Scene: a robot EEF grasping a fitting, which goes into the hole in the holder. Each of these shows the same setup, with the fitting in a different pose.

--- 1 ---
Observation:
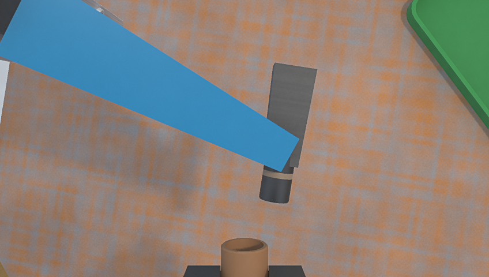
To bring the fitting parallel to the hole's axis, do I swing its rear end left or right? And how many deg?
8.6° left
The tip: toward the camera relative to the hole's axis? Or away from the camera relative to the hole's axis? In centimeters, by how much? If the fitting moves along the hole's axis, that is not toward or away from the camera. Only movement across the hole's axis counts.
2.07 cm away
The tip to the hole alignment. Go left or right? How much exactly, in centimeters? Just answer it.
0.91 cm left
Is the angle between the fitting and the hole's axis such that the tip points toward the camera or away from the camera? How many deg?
2.1° toward
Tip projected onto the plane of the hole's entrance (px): (273, 225)
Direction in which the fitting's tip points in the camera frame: [-0.15, 0.99, 0.04]

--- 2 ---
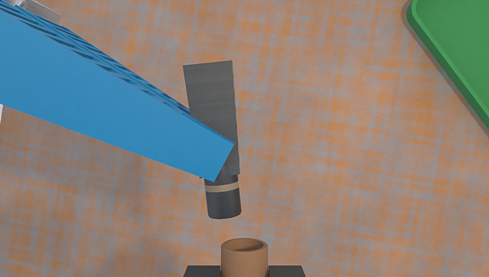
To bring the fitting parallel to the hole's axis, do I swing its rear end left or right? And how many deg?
5.9° right
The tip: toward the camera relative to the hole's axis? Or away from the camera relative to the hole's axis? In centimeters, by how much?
0.47 cm away
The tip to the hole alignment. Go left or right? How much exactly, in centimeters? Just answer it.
0.58 cm right
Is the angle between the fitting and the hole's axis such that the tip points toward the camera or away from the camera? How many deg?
1.0° away
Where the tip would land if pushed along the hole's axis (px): (225, 239)
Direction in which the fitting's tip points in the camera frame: [0.10, 0.99, 0.09]

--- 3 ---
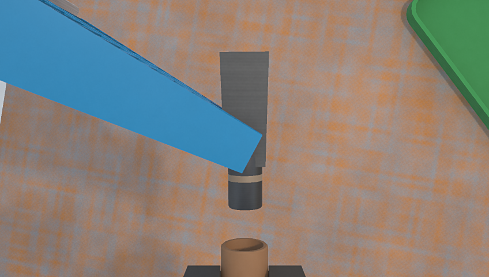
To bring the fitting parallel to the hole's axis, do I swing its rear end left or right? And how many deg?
0.4° right
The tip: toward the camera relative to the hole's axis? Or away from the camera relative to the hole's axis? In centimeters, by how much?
0.33 cm away
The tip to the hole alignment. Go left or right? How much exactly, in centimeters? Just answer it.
0.03 cm left
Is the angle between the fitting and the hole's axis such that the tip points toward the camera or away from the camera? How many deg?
0.0°
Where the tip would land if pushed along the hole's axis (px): (245, 241)
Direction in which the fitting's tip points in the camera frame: [0.01, 1.00, 0.07]

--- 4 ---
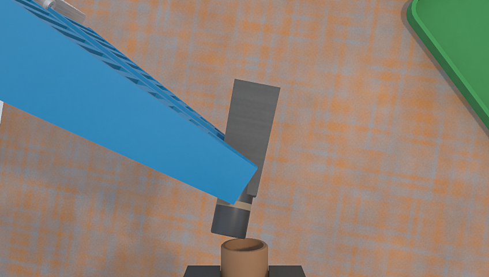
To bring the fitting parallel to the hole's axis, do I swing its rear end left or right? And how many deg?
11.2° left
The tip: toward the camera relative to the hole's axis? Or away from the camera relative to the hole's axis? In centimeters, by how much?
0.23 cm toward
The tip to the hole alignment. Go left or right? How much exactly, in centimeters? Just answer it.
0.48 cm right
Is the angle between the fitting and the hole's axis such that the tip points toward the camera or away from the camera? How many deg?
15.7° toward
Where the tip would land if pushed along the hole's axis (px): (227, 247)
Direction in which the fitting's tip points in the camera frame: [-0.19, 0.96, -0.20]

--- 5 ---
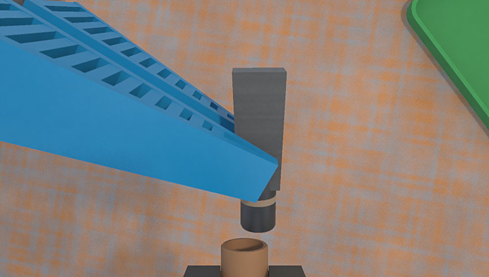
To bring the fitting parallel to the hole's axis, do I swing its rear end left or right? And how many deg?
0.1° right
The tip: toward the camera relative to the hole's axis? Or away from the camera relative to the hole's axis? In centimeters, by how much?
0.03 cm away
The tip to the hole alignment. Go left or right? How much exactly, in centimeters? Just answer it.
0.39 cm left
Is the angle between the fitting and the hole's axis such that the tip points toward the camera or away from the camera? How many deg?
11.9° away
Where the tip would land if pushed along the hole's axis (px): (258, 244)
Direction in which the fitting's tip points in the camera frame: [0.00, 0.96, 0.28]

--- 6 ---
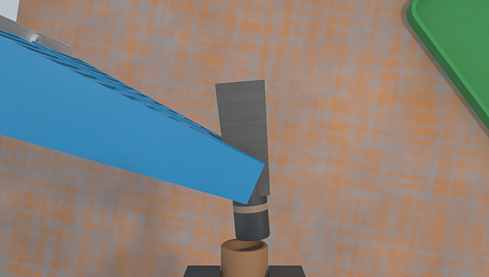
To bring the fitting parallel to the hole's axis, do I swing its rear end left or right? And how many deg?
4.9° right
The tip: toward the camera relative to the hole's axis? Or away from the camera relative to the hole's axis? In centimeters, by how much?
0.09 cm away
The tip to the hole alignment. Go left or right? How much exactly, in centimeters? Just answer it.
0.25 cm left
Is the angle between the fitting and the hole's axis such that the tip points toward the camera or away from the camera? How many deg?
2.0° toward
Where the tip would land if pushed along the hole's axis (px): (252, 243)
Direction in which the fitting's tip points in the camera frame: [0.08, 1.00, 0.04]

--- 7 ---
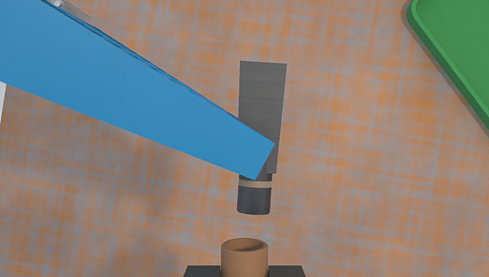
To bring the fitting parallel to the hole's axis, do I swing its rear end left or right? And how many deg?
3.6° left
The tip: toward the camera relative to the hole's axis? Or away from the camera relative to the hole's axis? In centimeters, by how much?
0.63 cm away
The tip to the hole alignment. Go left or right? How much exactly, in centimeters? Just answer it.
0.26 cm left
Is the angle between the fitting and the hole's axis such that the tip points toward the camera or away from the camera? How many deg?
4.0° toward
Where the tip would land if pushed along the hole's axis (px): (253, 238)
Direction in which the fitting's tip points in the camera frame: [-0.06, 1.00, 0.00]

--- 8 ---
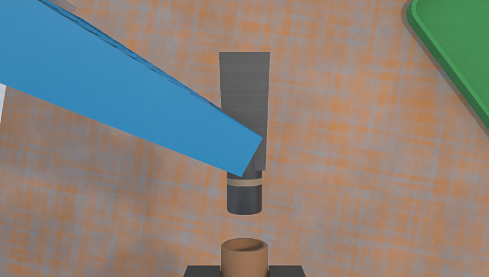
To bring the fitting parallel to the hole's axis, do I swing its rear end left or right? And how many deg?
0.0°
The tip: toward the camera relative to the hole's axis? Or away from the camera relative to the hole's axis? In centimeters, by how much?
0.00 cm
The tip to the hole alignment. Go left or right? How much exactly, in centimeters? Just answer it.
0.00 cm
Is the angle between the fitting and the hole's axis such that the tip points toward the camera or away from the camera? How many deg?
0.0°
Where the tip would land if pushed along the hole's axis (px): (244, 244)
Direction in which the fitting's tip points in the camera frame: [0.00, 1.00, 0.07]
